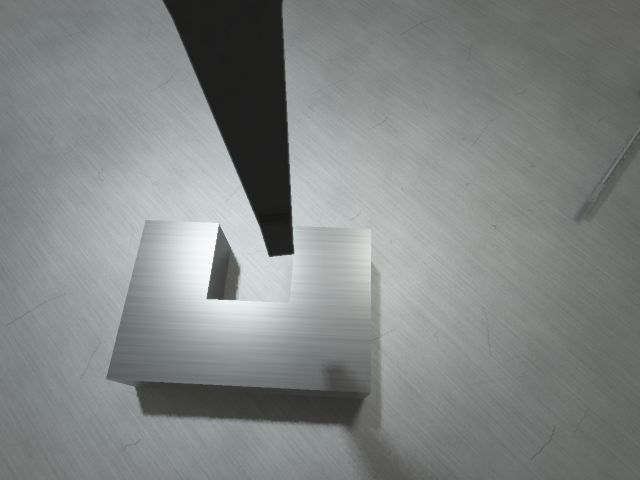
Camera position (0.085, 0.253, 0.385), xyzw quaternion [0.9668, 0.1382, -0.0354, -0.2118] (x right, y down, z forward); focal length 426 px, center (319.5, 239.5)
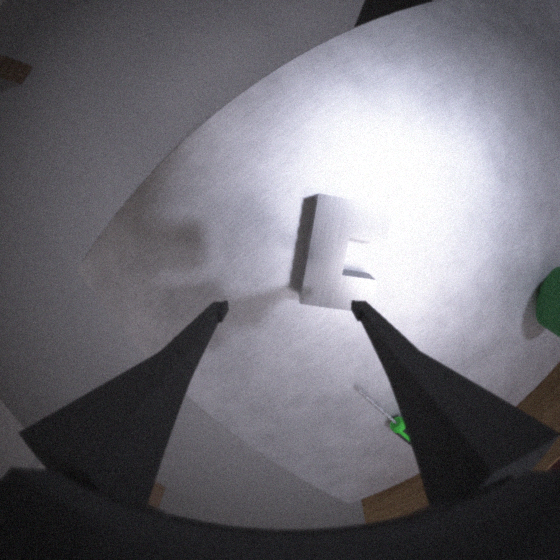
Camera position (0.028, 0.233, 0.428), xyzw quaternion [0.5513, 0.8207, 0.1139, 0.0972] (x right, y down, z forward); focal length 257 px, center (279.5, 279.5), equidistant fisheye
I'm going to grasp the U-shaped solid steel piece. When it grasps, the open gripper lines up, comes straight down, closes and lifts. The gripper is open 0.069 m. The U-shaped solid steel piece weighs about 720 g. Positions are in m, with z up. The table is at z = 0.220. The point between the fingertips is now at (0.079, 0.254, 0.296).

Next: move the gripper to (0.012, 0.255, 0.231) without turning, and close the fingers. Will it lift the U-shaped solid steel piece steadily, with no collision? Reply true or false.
false

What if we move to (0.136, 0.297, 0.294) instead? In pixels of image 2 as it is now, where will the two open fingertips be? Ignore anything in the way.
(265, 395) and (363, 392)

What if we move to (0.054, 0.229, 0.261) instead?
(217, 239) and (321, 237)

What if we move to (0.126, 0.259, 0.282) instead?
(220, 356) and (319, 357)

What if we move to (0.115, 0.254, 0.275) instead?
(220, 337) and (319, 337)
